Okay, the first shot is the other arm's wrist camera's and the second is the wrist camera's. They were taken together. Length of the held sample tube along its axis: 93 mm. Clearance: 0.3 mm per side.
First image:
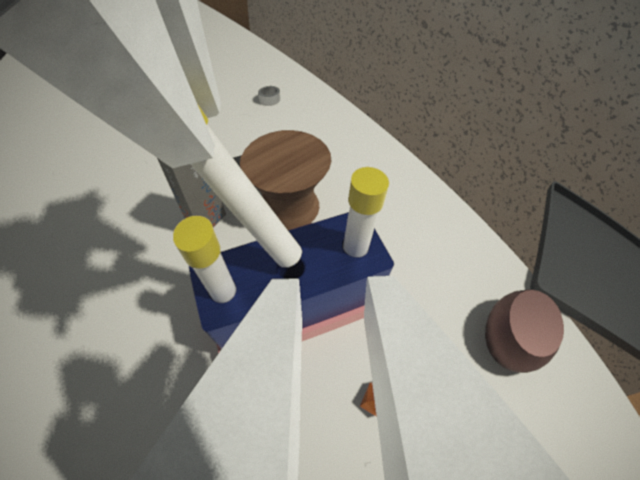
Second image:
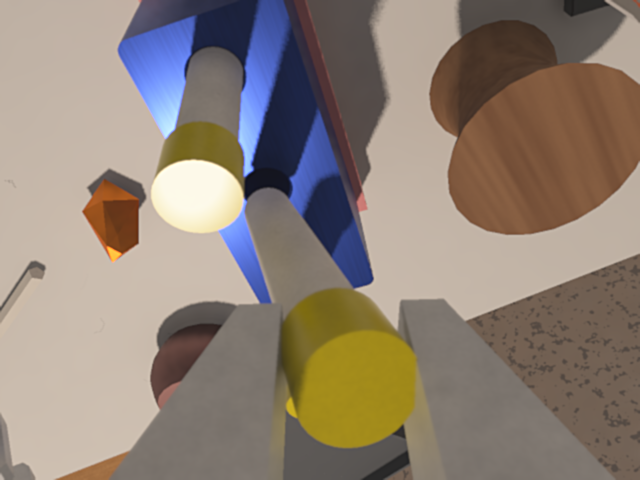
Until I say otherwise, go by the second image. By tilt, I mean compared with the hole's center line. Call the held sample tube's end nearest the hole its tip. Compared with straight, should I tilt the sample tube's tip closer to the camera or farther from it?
Closer to the camera.
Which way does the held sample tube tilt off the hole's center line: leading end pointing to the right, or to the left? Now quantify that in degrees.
7° left
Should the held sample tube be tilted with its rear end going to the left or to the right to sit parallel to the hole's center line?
Left
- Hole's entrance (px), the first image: (290, 266)
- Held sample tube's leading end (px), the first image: (289, 256)
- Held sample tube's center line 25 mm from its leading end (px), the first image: (264, 225)
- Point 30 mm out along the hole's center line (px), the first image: (287, 234)
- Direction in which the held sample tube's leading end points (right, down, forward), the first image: [0.39, 0.58, 0.72]
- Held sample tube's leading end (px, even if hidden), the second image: (267, 211)
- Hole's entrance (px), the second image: (266, 189)
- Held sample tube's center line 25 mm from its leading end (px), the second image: (280, 235)
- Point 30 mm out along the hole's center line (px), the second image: (267, 257)
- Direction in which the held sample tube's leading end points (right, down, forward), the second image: [-0.21, -0.29, 0.93]
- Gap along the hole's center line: 10.6 mm
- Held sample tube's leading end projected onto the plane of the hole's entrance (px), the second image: (267, 189)
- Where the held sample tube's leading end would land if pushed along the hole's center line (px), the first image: (290, 266)
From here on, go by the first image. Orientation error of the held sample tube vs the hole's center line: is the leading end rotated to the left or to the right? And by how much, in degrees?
23° right
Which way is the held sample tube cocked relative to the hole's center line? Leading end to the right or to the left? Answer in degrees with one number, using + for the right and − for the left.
23
